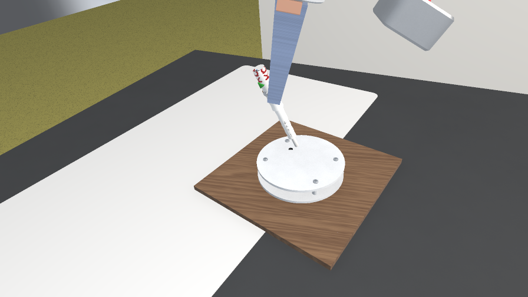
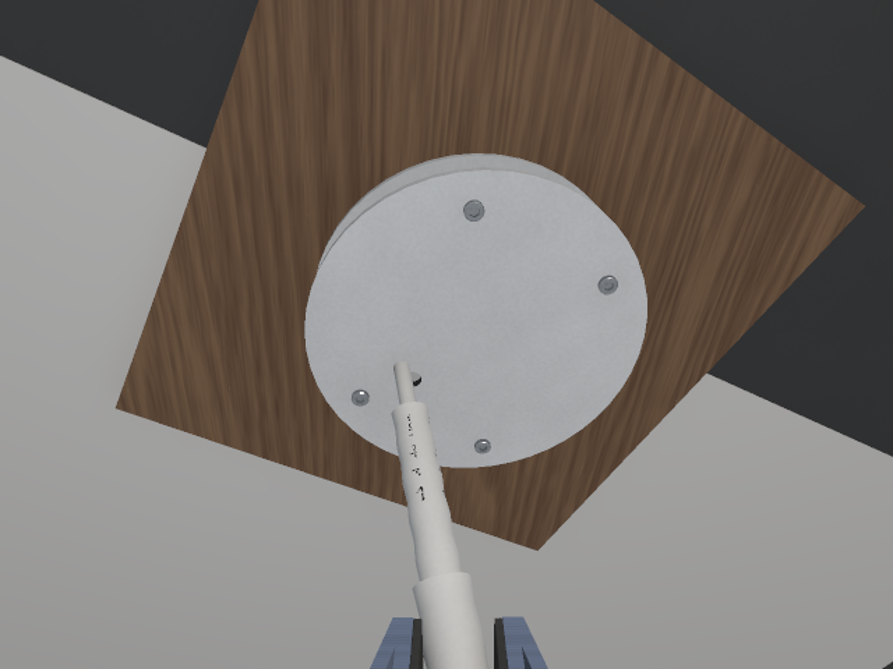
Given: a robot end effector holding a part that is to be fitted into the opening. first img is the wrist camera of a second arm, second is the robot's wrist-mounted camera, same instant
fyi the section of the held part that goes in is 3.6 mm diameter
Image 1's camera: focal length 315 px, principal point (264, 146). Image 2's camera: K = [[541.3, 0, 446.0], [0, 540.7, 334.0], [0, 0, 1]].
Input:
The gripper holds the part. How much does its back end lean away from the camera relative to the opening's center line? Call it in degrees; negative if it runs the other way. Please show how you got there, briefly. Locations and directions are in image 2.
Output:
If it were straight, the part would be seen about 34° from end-on
It's seen about 53° from end-on
Its back end leans 53 - 34 = 19° away from the camera, so its tip points toward the camera
So: 19
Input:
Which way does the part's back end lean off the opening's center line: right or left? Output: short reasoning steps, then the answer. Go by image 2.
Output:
Tip at (401, 366)
50 mm back along its center line: (445, 604)
If it were straight, that would be at (401, 559)
The difference has a component of 44.9 px right
At about 6.47 px/mm, that's 44.9 / 6.47 = 6.9 mm
Its back end leans asin(6.9 / 50) = 8° that way, so its tip points left
So: right
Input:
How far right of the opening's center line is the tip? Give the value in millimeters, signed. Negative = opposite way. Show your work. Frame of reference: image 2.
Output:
Tip at (401, 366), opening at (412, 379)
Gap along the axis ≈ 2.3 mm
Pushed straight in, it lands at (401, 360)
Its miss has a component of 11.3 px left
Scale that way ≈ 4.37 px/mm
Offset = 11.3 / 4.37 = 2.6 mm
So: -2.6
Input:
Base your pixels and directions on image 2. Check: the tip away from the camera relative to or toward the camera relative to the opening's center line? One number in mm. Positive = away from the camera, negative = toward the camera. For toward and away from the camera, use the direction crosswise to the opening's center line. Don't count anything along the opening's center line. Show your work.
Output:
Image 2: tip at (401, 366), opening at (412, 379)
Image 1: tip at (296, 145), opening at (290, 149)
Let g be the gap along the axis, d the offset away from image 2's camera, and s the offset to the right in image 2
s ≈ -2.6 mm
In image 2 it looks -3.1 mm out along the axis: 0.58 g + 0.82 d + 0.01 s = -3.1
In image 1 it looks 3.0 mm out along the axis: 0.8 g + 0.06 d - 0.6 s = 3.0
Solving: g = 2.2 mm, d = -5.3 mm
So: -5.3
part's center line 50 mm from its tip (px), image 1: (276, 104)
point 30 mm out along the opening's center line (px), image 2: (416, 473)
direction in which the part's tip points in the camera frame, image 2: [-0.20, -0.75, 0.63]
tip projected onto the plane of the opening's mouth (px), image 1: (296, 147)
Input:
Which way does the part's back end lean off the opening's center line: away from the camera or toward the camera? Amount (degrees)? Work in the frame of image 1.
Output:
toward, 7 degrees
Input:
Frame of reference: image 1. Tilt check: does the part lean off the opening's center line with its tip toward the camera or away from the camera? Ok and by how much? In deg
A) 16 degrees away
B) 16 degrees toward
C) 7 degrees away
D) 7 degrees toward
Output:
C
